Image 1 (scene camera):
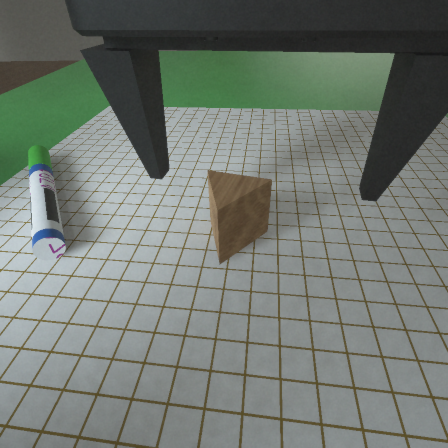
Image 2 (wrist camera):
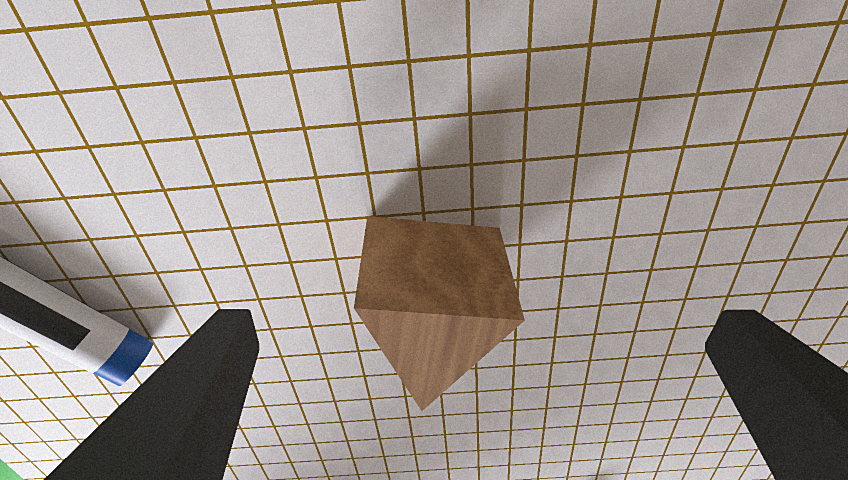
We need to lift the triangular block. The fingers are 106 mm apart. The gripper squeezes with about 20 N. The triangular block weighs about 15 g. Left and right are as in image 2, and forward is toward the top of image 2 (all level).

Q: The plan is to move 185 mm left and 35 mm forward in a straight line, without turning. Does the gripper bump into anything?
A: Yes.
